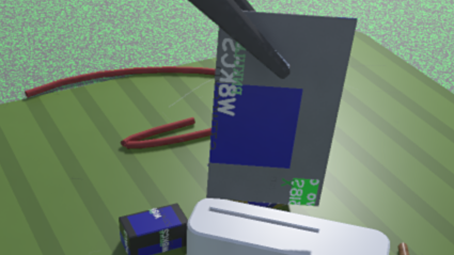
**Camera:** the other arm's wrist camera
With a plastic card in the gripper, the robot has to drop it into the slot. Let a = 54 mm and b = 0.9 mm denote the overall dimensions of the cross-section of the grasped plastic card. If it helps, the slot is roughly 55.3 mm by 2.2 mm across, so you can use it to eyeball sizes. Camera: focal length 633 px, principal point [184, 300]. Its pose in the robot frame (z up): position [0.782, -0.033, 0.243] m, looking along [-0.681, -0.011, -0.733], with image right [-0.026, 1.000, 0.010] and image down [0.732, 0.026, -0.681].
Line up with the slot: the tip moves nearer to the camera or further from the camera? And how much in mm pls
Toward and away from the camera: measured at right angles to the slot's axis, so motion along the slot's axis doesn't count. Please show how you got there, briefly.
Tip at [262, 202], slot at [263, 219]
Gap along the axis ≈ 13.2 mm
Pushed straight in, it lands at [259, 223]
Its miss has a component of 3.9 px nearer to the camera
Scale that way ≈ 1.29 px/mm
Offset = 3.9 / 1.29 = 3.0 mm
Answer: Further, 3.0 mm
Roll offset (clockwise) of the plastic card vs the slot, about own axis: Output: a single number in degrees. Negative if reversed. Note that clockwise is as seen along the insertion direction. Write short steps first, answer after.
Across its tip, its midline runs from [209, 198] to [315, 206]
Matched to the slot, that would run from [210, 192] to [315, 212]
So it's rolled about 13° anticlockwise
Answer: -13
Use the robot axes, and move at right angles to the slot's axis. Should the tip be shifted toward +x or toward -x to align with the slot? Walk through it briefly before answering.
Move to the right ≈ 1.5 mm, along [0.14, 0.99, 0.00]
Move further from the camera ≈ 3.1 mm, along [-0.99, 0.14, 0.00]
x: 1.5 × 0.14 + 3.1 × -0.99 = -2.9 mm
Answer: -x
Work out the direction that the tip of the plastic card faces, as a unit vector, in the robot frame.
[0.11, -0.03, -0.99]
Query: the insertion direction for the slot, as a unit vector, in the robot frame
[0.00, 0.00, -1.00]
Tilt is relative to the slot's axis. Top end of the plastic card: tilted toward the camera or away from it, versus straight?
Away
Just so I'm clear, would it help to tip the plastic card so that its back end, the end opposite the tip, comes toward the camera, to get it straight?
Yes
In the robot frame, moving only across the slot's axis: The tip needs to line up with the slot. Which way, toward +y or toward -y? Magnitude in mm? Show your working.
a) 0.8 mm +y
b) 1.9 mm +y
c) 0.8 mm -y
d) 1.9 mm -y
Move to the right ≈ 1.5 mm, along [0.14, 0.99, 0.00]
Move further from the camera ≈ 3.1 mm, along [-0.99, 0.14, 0.00]
y: 1.5 × 0.99 + 3.1 × 0.14 = 1.9 mm
Answer: b
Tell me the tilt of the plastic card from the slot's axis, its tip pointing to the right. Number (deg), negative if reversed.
-1
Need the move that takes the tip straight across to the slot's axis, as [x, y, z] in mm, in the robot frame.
[-2.8, 1.9, 0.0]
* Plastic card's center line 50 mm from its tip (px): [276, 102]
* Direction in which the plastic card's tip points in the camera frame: [-0.04, 0.76, 0.65]
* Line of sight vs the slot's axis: 51 deg
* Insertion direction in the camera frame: [-0.01, 0.68, 0.73]
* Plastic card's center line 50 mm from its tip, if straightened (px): [273, 108]
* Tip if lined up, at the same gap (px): [265, 198]
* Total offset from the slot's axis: 3.4 mm
